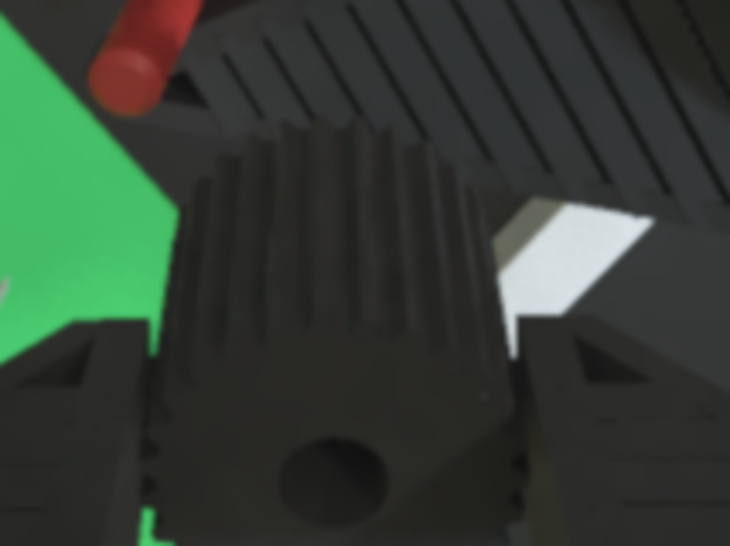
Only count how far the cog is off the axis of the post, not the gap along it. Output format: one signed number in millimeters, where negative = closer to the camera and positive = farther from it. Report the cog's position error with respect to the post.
3.7
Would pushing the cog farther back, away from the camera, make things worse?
Yes
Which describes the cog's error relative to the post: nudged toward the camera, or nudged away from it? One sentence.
It's nudged away from the camera.
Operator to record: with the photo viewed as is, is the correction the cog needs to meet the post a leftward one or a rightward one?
Leftward
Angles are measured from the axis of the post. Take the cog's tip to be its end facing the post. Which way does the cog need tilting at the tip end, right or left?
Right
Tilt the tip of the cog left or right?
Right
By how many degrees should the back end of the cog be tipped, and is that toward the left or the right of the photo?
7°, toward the left.
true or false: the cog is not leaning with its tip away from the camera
false
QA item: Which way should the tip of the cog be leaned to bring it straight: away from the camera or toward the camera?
The tip should be leaned 2° toward the camera.
